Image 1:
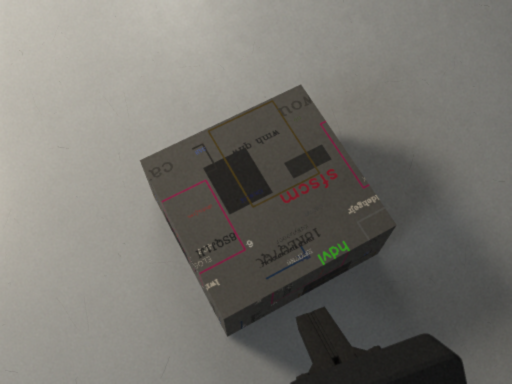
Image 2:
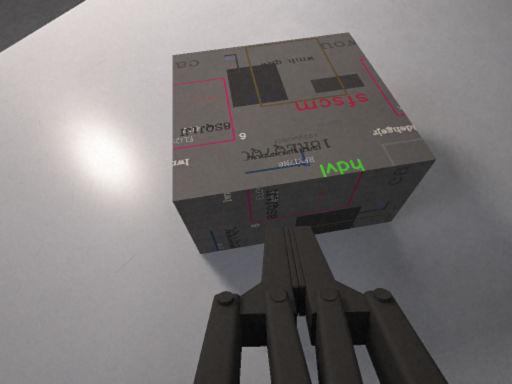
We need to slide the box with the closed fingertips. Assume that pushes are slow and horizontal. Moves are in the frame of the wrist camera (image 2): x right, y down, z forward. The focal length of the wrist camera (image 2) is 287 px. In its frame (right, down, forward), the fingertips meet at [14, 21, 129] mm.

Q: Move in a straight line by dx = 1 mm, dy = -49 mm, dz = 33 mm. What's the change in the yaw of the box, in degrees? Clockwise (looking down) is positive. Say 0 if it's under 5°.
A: 0
